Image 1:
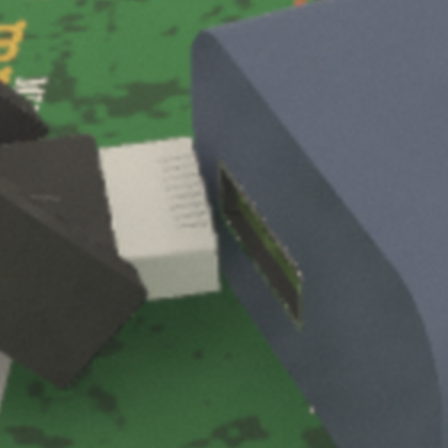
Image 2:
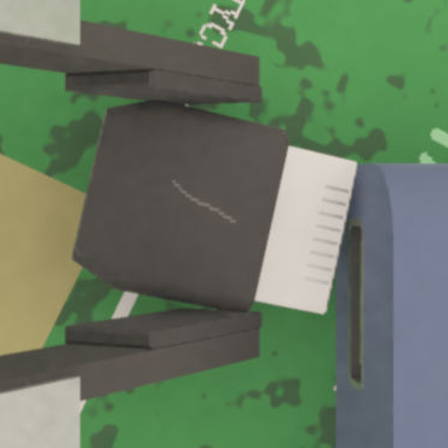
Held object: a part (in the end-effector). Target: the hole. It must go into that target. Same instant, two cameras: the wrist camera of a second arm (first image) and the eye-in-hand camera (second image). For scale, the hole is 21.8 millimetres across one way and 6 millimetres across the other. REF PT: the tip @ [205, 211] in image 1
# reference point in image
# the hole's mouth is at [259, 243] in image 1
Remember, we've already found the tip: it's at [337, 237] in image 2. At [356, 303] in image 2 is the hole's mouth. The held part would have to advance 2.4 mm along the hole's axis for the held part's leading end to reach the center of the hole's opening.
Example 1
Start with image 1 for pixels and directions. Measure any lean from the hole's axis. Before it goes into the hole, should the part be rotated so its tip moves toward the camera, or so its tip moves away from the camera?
It should be rotated so its tip moves away from the camera.
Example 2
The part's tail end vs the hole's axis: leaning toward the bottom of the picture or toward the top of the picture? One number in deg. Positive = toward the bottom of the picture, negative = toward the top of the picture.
-7
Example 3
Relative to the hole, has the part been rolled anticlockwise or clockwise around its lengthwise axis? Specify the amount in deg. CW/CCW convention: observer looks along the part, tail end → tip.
0 degrees
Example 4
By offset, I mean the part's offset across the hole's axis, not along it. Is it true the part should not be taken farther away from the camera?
Yes
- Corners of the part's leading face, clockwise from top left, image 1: [191, 134], [218, 246], [221, 292], [194, 179]
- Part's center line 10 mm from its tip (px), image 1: [111, 224]
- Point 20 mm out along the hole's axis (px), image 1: [73, 293]
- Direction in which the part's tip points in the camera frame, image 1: [0.99, -0.13, -0.04]
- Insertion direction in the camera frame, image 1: [0.95, -0.27, 0.12]
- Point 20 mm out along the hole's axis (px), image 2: [212, 308]
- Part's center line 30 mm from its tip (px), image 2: [122, 190]
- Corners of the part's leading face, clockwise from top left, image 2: [348, 163], [358, 162], [325, 314], [316, 310]
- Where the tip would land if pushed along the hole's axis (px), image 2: [354, 237]
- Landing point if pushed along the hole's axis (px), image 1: [227, 205]
